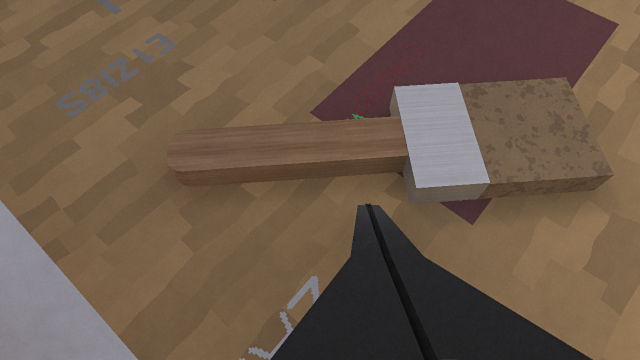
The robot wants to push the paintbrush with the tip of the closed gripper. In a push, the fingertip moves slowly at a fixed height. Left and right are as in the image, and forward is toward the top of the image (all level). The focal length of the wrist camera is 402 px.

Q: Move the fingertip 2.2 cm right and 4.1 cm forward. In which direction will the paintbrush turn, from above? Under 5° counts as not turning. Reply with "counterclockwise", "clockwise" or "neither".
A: clockwise

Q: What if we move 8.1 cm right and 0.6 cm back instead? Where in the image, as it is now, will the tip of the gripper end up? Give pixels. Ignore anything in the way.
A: (601, 229)

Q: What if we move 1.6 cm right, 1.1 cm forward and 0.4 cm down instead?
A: (408, 191)
